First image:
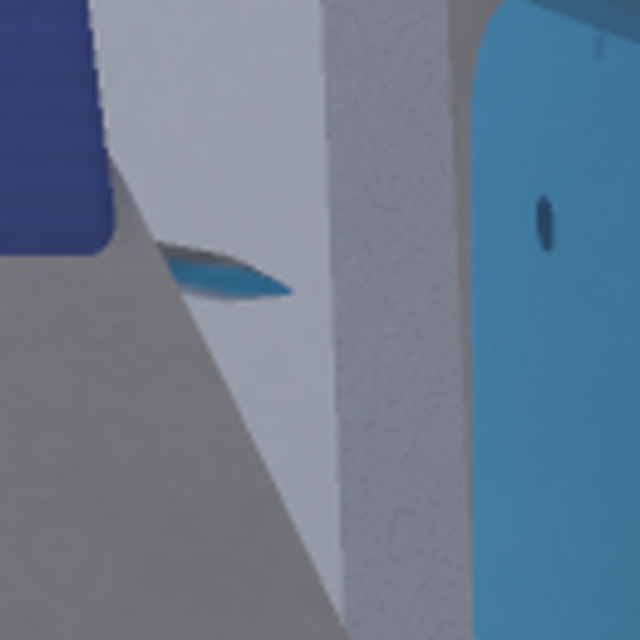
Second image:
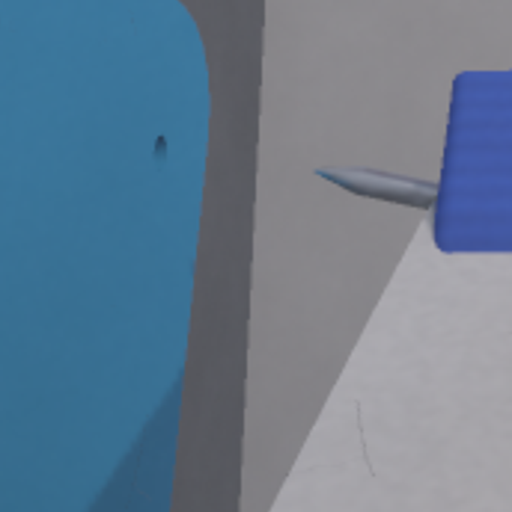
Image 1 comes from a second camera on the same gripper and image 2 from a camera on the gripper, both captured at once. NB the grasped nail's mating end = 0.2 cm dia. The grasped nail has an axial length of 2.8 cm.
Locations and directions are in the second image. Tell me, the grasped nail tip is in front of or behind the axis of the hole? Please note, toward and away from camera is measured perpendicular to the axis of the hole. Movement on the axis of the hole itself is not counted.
In front
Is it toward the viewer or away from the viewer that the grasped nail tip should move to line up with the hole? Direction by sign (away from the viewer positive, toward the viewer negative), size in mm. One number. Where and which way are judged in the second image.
3
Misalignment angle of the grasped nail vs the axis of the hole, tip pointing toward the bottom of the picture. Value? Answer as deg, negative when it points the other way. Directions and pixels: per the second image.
-13
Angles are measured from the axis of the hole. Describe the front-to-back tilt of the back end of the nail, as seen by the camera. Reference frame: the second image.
Leaning away from the camera
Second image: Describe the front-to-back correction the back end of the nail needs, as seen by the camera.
Leaning toward the camera
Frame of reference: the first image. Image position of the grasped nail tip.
(291, 291)
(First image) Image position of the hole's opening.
(545, 223)
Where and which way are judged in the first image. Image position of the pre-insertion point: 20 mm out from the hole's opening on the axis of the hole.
(89, 227)
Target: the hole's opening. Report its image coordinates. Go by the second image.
(160, 153)
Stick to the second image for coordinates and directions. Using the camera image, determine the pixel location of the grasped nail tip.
(314, 170)
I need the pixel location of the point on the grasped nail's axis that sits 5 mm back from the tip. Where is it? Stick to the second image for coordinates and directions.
(388, 186)
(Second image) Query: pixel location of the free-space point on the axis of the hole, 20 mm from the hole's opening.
(447, 150)
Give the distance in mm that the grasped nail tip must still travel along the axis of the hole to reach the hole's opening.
11 mm
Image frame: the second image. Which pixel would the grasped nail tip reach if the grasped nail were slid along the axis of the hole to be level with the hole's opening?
(144, 172)
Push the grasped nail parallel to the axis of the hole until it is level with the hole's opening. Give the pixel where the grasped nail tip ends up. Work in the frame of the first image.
(559, 289)
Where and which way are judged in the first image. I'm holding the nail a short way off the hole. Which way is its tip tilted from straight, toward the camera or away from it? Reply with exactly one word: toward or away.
away
